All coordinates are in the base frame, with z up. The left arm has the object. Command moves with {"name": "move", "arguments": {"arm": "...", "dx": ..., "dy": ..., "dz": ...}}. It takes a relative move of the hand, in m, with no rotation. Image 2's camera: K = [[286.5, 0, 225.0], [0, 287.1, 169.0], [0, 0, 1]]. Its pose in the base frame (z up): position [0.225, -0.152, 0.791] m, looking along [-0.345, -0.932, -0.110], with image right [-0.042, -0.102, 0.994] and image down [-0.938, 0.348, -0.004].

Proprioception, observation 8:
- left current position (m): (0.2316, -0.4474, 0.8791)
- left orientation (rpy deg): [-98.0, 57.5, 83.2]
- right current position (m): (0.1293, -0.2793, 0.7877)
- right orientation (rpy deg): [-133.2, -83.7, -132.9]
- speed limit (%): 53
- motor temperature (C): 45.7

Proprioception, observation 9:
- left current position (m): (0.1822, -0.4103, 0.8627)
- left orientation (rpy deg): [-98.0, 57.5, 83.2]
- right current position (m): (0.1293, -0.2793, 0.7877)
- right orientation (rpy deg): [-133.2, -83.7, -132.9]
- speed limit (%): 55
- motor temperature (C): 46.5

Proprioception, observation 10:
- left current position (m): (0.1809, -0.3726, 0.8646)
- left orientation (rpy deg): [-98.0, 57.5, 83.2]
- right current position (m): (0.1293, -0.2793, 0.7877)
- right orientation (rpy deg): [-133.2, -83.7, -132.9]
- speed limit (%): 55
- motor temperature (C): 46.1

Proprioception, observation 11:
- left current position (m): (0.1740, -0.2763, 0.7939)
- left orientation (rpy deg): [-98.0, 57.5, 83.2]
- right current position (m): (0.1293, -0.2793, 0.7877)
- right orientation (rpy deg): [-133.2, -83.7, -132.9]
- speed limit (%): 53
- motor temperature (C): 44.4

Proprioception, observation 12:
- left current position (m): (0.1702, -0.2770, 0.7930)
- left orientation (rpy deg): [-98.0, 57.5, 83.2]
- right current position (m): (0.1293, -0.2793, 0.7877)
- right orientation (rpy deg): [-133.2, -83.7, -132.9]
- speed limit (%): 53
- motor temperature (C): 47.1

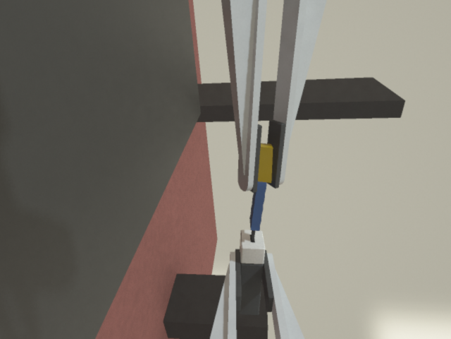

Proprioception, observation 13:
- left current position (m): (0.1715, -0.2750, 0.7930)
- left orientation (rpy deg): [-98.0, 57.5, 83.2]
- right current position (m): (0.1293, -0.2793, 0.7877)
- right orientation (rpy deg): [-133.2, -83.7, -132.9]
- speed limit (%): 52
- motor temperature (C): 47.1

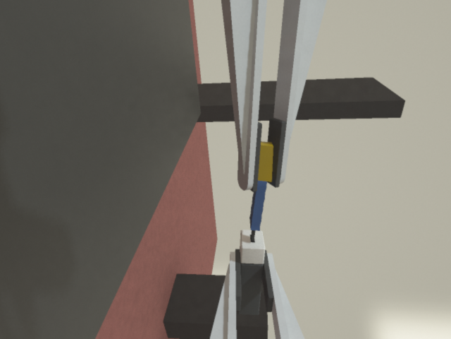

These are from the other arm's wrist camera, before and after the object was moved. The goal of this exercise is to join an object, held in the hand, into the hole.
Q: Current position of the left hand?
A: (0.1715, -0.2750, 0.7930)
